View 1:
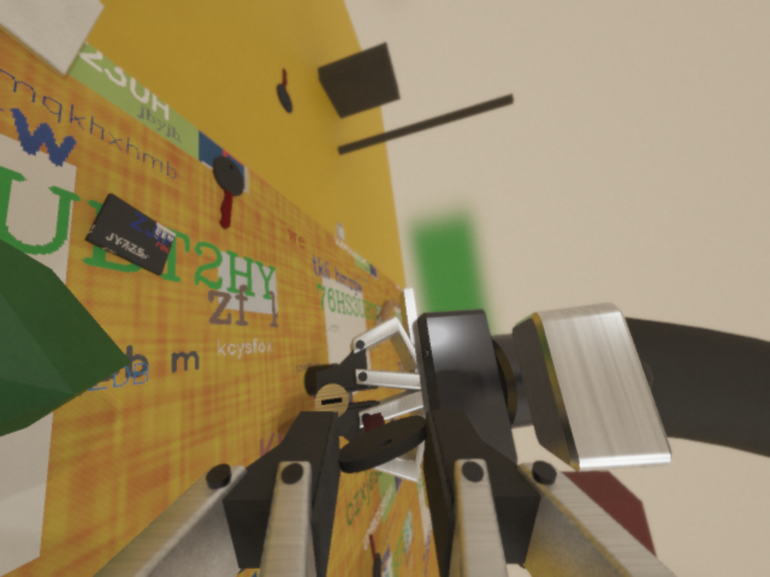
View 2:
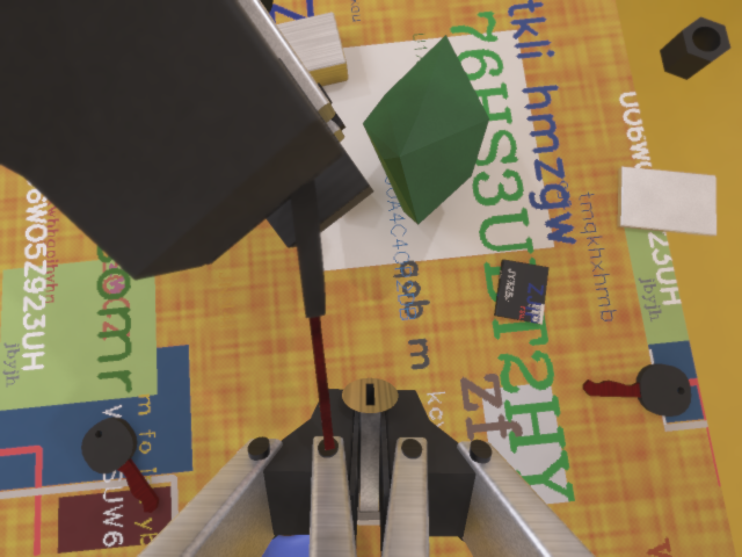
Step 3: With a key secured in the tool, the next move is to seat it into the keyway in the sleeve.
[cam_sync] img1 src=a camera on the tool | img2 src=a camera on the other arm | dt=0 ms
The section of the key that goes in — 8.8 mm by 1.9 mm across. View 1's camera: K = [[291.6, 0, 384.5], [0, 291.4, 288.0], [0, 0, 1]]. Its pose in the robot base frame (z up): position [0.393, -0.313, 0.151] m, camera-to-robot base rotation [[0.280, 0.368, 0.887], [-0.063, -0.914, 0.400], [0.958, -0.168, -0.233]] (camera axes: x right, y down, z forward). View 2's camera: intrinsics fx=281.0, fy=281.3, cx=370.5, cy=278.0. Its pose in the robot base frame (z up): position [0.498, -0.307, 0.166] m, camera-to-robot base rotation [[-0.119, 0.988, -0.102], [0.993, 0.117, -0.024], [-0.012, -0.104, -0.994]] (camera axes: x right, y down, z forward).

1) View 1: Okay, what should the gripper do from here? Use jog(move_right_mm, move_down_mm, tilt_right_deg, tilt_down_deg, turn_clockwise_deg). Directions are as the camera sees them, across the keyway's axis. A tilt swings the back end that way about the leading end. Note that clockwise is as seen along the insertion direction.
jog(-17.8, -6.6, -4, -3, 14)
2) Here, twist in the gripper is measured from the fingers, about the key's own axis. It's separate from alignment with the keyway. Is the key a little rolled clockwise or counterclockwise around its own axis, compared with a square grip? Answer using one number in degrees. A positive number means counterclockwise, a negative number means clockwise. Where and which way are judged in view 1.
21
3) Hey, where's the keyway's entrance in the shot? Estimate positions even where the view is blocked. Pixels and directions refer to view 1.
(331, 401)
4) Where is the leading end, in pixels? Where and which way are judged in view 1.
(371, 417)
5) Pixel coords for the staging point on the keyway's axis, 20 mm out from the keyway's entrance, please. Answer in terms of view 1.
(325, 404)
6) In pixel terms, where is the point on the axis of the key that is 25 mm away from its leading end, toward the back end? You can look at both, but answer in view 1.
(377, 428)
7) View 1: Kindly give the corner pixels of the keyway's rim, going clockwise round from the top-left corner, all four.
(321, 399), (342, 396), (342, 402), (321, 405)
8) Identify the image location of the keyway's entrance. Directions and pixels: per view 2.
(370, 393)
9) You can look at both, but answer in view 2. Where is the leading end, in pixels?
(328, 443)
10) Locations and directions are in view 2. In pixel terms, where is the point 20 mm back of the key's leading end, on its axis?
(319, 358)
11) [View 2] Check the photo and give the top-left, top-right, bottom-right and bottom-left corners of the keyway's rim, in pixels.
(365, 383), (373, 383), (375, 405), (366, 405)
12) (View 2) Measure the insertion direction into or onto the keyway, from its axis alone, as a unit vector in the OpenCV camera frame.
[-0.01, 0.97, 0.22]
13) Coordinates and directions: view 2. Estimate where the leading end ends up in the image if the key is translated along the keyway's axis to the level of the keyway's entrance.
(328, 444)
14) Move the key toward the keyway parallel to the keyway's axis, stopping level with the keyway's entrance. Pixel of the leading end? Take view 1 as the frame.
(371, 417)
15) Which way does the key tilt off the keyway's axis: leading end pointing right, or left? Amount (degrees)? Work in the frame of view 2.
4° right
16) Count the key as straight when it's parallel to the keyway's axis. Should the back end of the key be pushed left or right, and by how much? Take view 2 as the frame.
Right, 4°
